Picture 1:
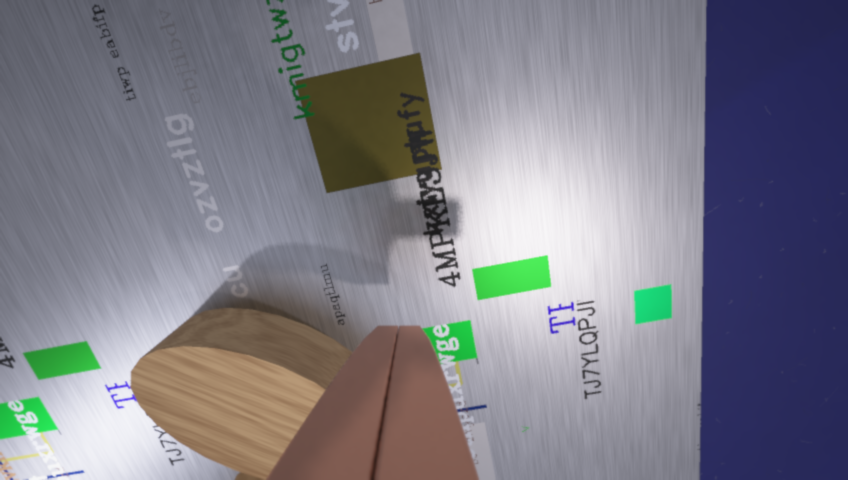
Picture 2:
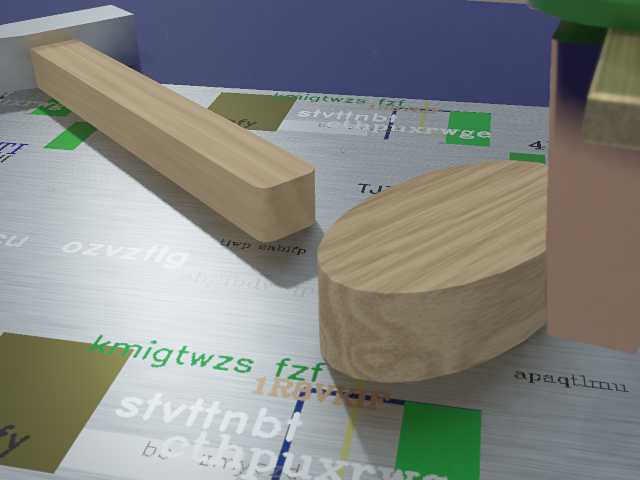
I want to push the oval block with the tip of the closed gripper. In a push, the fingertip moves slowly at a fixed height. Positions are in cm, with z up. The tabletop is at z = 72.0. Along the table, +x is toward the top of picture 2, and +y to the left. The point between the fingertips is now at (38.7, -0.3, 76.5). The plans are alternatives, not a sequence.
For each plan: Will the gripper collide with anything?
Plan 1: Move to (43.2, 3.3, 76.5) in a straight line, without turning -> No.
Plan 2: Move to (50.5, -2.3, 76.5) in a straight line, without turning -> No.
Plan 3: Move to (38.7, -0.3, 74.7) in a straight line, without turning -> No.
